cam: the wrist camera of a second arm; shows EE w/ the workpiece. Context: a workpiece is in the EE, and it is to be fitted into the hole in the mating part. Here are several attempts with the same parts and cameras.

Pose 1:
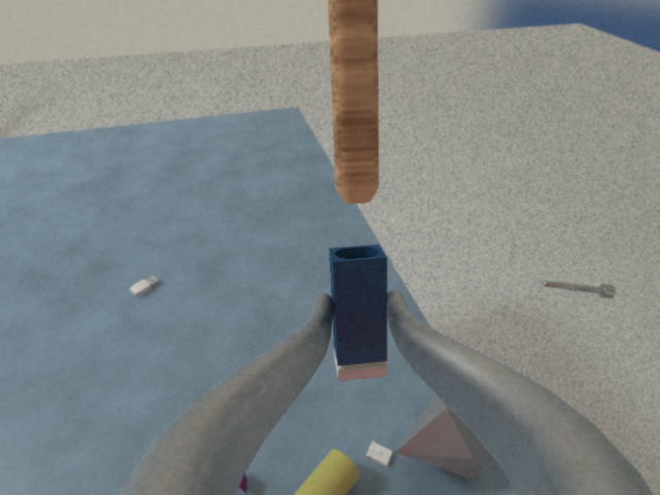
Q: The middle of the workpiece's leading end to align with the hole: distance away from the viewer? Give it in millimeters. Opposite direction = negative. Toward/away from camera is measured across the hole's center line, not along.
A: +7
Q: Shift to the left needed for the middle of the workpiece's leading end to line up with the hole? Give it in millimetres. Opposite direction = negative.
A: +1
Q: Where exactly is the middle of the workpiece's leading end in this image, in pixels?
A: [357, 201]
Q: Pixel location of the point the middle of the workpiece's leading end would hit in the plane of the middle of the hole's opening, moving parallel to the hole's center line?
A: [359, 260]
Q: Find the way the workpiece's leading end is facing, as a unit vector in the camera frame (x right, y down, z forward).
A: [0.04, 0.94, 0.33]

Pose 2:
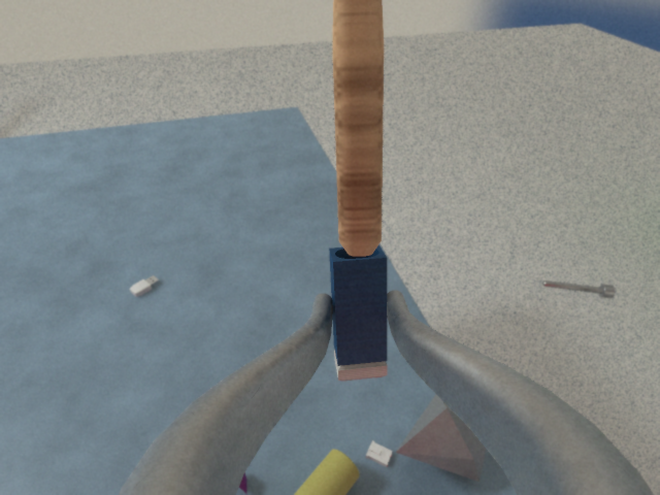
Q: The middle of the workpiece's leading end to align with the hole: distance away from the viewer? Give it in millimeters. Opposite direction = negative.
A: +9
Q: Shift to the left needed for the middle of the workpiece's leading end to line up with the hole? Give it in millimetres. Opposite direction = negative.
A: +1
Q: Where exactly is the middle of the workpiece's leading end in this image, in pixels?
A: [360, 252]
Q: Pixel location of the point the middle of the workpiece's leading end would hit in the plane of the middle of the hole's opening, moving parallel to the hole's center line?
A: [360, 263]
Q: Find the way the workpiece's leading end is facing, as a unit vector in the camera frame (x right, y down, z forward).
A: [0.03, 0.90, 0.43]

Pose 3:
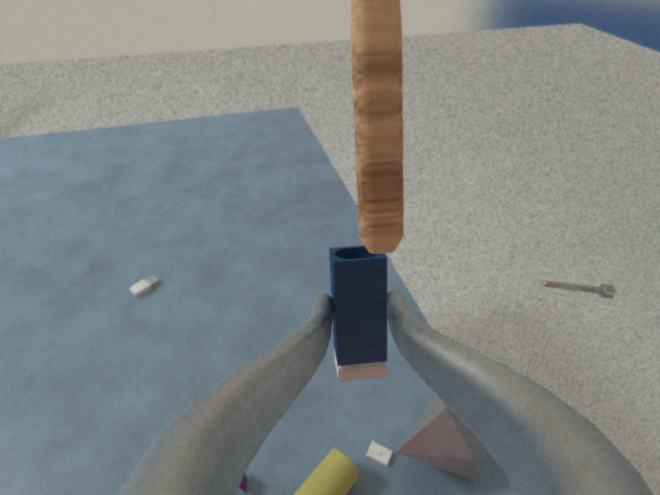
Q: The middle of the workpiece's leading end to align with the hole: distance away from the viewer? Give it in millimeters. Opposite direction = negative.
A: +14
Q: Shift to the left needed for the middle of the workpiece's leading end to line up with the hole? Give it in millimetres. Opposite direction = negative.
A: +7
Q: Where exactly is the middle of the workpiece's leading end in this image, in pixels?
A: [381, 250]
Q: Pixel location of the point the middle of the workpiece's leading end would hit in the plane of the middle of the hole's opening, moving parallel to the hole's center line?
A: [381, 269]
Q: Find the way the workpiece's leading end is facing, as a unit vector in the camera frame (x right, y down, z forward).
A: [0.06, 0.95, 0.32]

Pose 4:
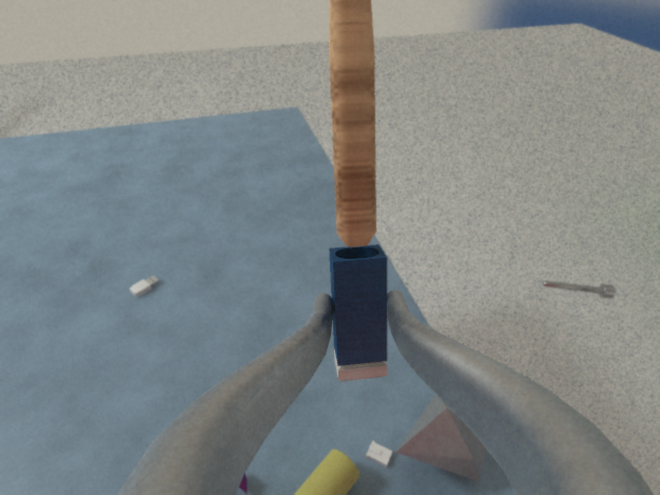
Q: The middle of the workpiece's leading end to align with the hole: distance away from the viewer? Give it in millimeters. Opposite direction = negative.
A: 0
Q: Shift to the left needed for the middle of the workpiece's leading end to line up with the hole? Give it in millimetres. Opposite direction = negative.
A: 0
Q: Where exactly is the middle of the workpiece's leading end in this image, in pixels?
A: [356, 243]
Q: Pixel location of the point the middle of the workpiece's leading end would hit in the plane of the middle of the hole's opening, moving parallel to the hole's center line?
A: [357, 252]
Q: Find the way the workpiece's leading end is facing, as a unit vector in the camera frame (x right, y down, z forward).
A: [0.04, 0.94, 0.34]

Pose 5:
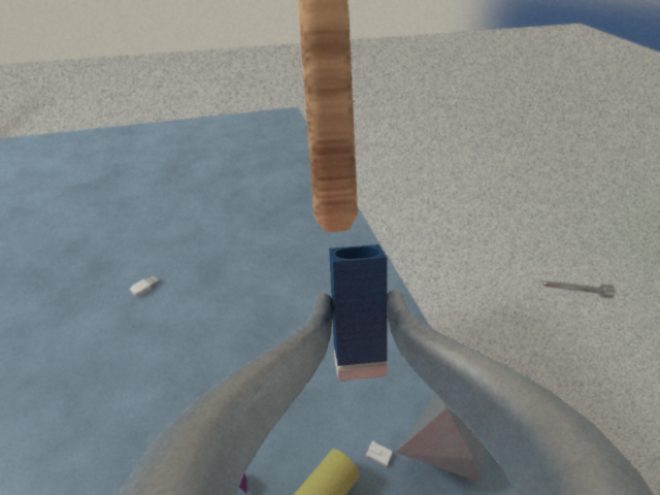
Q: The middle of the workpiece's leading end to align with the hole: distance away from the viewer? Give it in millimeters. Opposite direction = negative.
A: +11
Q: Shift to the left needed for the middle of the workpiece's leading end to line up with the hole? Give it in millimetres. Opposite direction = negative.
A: -6
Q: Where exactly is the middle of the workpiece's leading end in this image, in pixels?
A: [336, 229]
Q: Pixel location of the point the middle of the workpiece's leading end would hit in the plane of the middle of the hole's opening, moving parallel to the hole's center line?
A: [338, 266]
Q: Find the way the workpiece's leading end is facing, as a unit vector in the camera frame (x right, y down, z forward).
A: [0.06, 0.95, 0.30]
